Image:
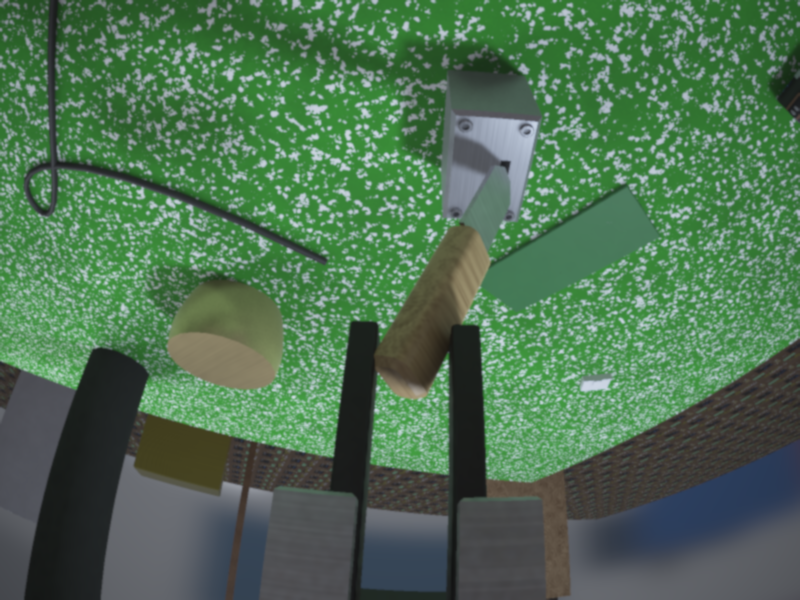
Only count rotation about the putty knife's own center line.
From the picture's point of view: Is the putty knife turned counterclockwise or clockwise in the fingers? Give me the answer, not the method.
Counterclockwise
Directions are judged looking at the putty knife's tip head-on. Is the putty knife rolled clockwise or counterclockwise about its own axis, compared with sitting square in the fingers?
Clockwise
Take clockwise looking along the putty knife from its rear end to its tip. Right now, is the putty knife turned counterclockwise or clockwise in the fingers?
Counterclockwise
